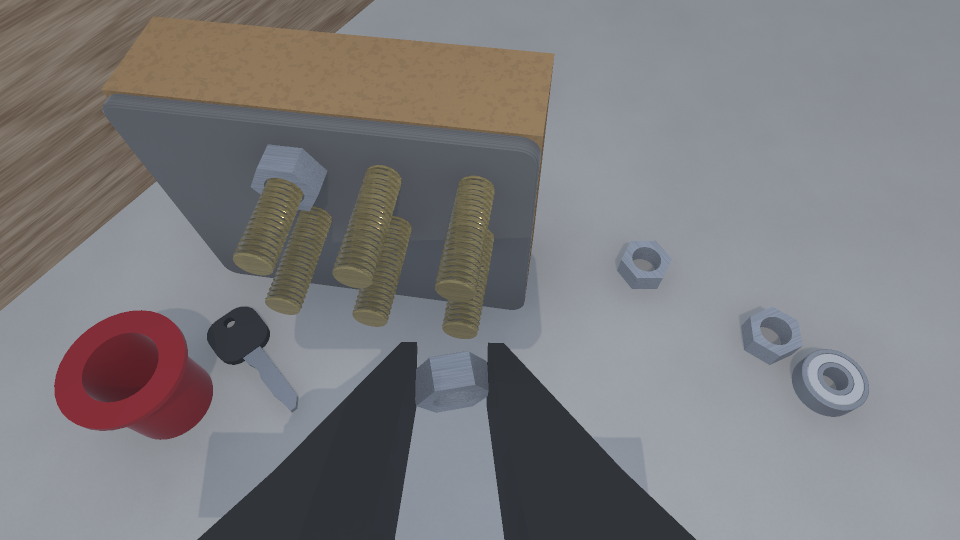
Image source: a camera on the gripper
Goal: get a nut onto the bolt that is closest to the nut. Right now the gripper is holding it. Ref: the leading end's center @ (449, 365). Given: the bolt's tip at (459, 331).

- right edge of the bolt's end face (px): (477, 335)
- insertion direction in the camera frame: [0.15, -0.85, 0.50]
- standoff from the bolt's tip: 12.6 mm
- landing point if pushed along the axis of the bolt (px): (458, 319)
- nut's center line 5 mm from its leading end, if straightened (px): (445, 385)
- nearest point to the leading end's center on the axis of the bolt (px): (451, 376)
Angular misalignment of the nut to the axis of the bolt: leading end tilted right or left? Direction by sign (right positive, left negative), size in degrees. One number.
-19.8
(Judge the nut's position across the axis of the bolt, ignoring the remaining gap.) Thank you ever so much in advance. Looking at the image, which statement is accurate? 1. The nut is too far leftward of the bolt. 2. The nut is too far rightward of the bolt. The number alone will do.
1
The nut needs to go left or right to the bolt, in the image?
Right
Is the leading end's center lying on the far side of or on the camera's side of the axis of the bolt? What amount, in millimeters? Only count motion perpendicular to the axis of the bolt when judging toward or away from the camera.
camera's side, 7.4 mm
